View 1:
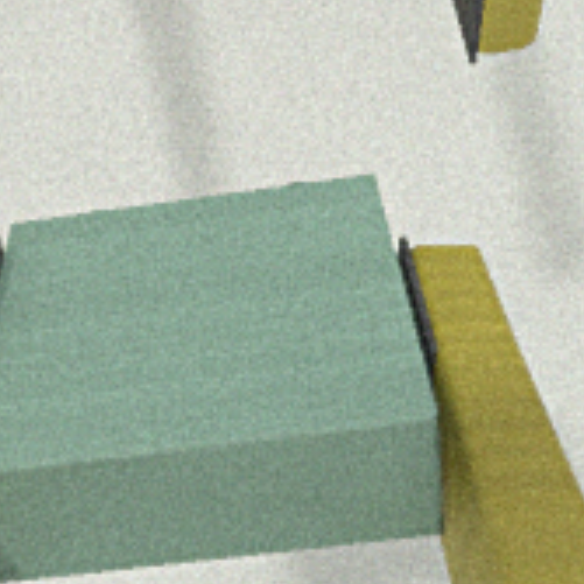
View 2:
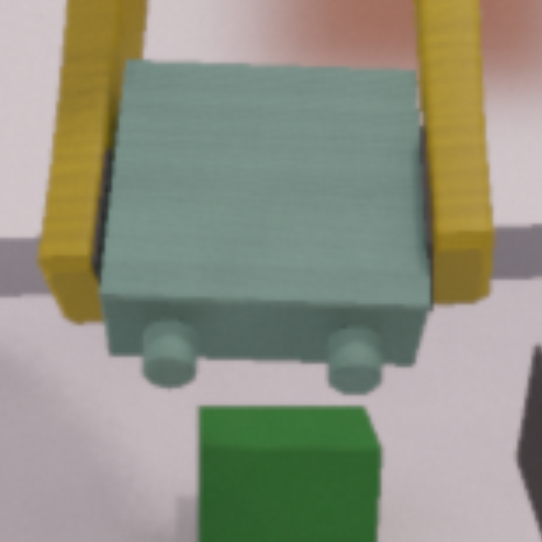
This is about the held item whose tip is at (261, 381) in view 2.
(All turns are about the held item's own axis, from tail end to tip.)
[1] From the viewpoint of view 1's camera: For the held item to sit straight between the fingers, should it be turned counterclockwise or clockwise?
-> clockwise
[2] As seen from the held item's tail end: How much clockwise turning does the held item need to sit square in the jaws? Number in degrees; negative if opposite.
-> 9
